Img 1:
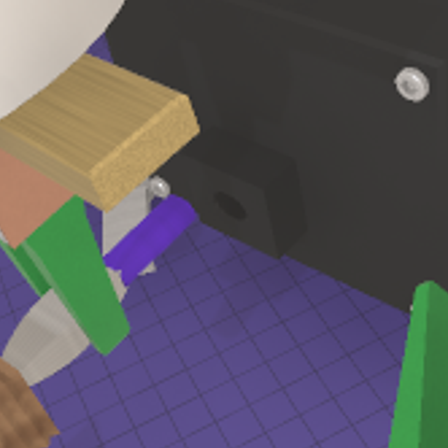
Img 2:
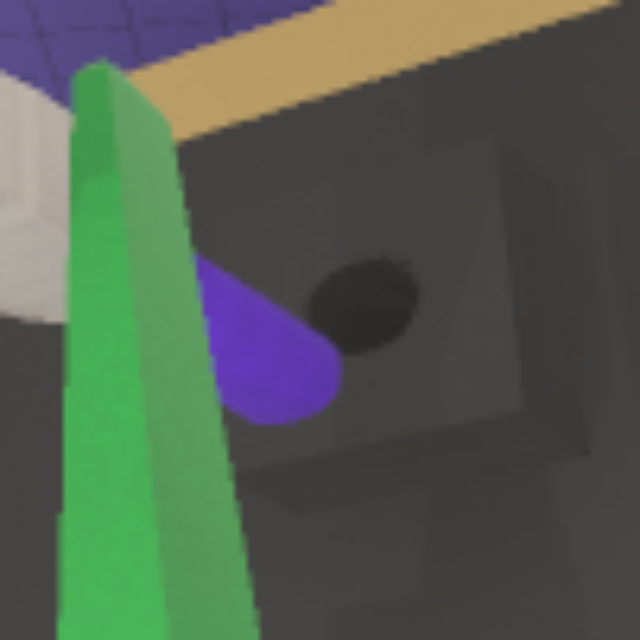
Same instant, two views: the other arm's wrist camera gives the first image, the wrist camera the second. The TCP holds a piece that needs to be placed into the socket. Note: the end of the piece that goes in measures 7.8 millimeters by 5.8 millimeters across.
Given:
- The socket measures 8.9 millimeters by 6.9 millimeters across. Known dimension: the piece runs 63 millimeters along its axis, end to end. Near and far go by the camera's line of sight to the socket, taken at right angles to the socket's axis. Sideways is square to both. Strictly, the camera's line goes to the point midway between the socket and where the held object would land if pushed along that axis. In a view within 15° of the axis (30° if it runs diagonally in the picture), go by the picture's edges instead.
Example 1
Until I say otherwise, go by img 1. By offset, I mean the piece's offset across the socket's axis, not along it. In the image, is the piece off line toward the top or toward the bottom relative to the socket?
Toward the top
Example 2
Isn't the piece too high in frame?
Yes
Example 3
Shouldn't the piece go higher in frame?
No
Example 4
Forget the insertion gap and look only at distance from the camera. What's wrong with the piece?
Too close to the camera.
